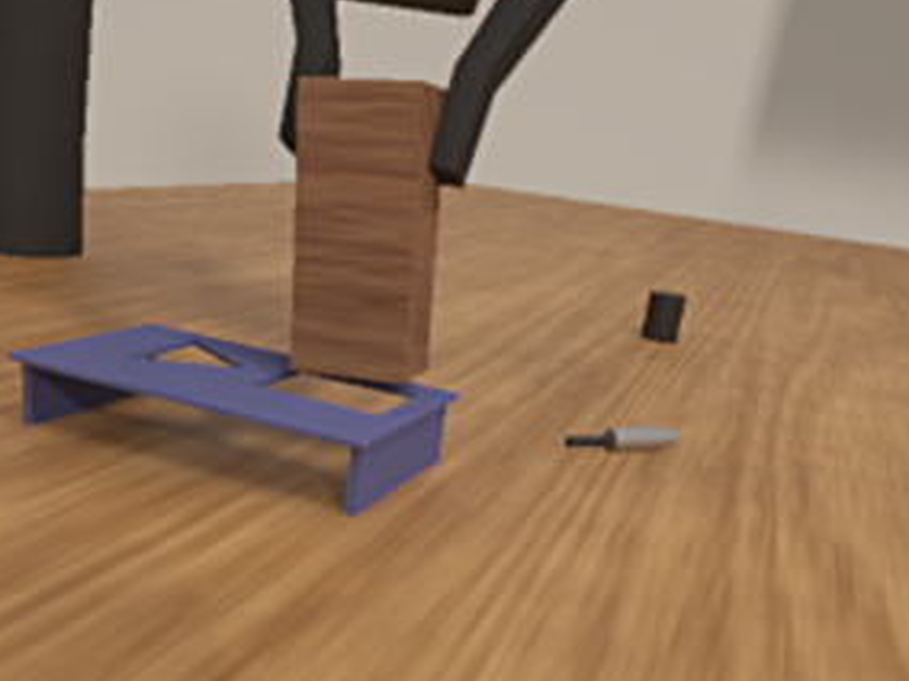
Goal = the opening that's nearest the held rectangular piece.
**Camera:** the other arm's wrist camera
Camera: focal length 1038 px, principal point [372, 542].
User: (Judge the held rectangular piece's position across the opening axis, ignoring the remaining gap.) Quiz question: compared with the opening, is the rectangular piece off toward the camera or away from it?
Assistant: Away from it
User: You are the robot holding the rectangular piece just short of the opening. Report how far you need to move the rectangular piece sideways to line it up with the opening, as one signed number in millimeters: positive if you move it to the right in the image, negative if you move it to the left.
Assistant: -6.2 mm
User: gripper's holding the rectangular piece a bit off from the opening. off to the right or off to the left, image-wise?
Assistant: to the right
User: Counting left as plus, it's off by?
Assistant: -6.2 mm
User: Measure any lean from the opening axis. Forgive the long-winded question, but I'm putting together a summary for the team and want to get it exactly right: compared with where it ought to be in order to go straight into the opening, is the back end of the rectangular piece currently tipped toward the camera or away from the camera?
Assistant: Away
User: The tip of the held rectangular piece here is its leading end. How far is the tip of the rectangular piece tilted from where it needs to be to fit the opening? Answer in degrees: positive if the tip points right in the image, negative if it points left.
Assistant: +4°
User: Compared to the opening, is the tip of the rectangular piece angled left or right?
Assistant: Right.
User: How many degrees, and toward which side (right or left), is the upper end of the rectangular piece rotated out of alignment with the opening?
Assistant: 4° to the left
